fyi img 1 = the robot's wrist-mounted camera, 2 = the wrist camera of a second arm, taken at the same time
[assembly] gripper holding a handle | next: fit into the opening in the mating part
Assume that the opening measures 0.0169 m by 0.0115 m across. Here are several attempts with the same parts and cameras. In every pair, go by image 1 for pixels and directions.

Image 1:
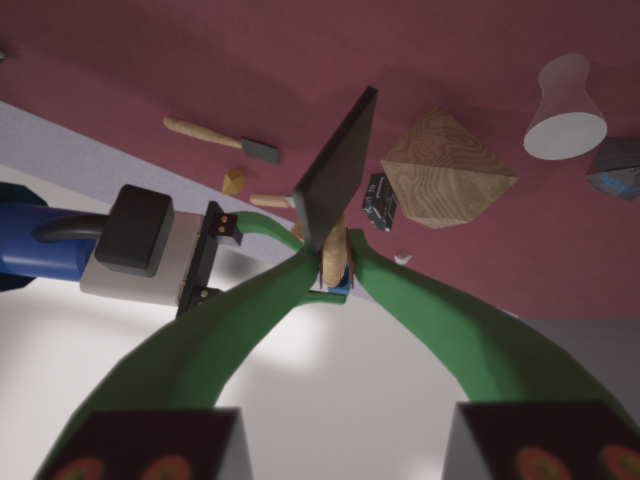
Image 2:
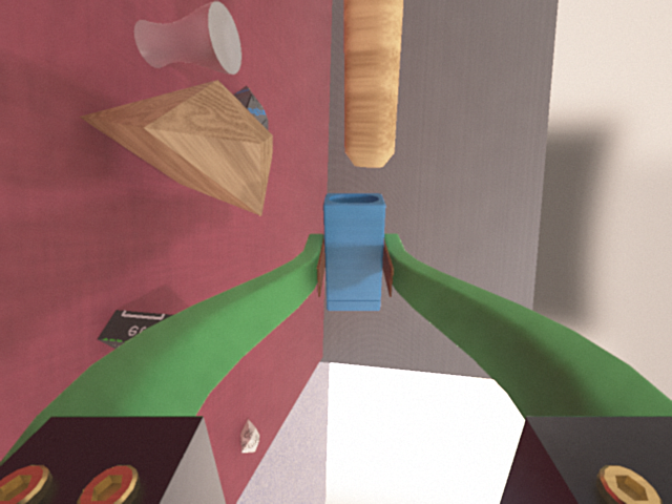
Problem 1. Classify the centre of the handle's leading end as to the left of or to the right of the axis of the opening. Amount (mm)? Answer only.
left, 4 mm

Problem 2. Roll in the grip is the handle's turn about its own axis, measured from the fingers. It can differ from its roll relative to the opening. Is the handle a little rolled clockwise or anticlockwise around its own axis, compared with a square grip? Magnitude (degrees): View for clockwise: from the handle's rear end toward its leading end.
clockwise, 32 degrees

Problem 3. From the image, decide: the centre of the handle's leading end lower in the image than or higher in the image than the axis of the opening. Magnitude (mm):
lower, 4 mm

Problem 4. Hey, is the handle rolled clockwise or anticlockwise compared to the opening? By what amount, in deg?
clockwise, 24 degrees

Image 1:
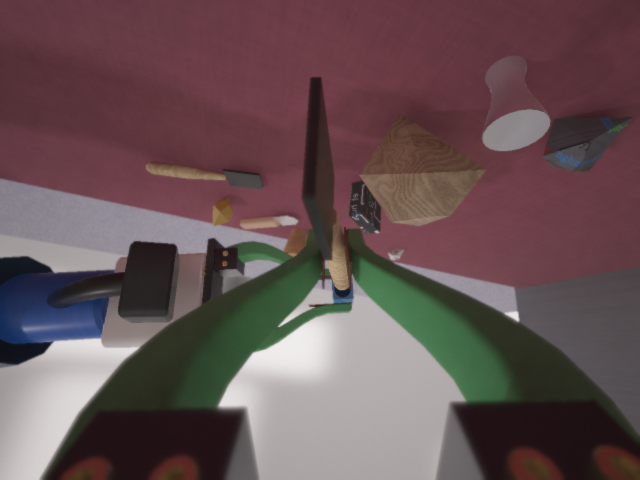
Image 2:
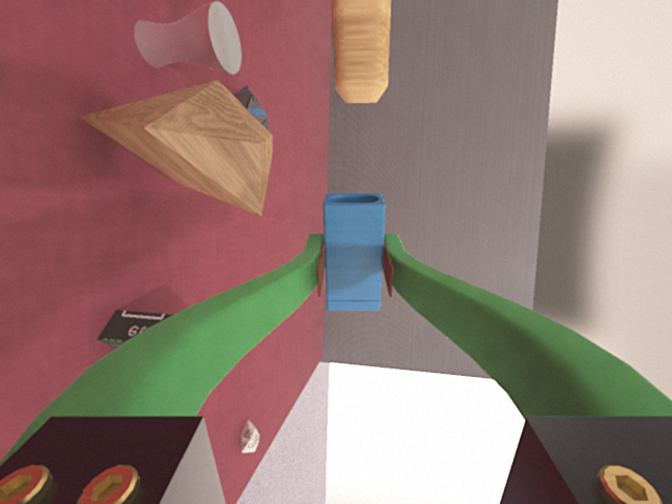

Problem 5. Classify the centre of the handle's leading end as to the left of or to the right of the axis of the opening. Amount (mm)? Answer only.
0 mm

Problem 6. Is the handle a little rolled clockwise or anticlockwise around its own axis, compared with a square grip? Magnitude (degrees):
clockwise, 3 degrees

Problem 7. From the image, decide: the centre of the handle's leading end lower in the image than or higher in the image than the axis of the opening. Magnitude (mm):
lower, 2 mm

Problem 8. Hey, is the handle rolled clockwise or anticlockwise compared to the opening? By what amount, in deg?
clockwise, 5 degrees

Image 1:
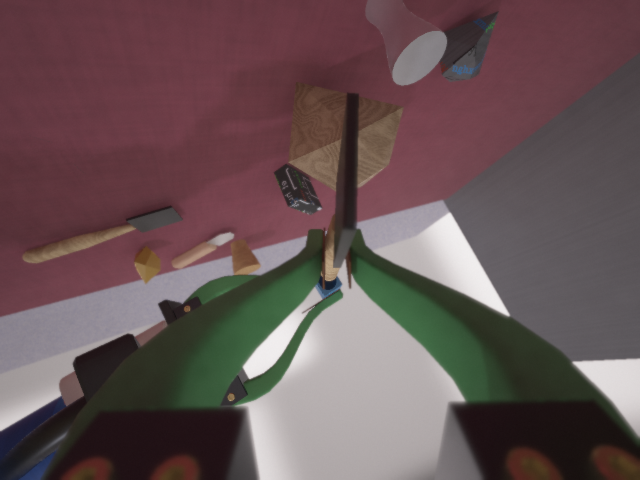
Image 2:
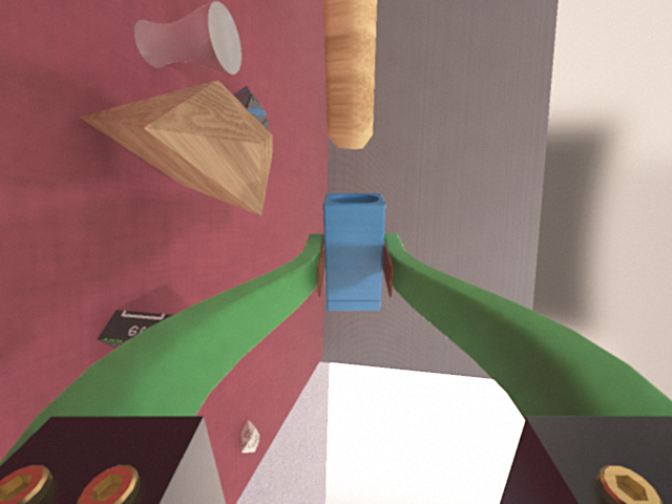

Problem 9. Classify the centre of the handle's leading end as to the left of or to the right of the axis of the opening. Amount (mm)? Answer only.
right, 2 mm

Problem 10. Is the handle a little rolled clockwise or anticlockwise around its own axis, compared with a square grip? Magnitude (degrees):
clockwise, 3 degrees

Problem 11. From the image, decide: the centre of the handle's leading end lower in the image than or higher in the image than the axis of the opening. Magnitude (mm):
higher, 3 mm

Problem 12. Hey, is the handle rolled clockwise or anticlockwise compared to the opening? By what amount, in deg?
clockwise, 35 degrees
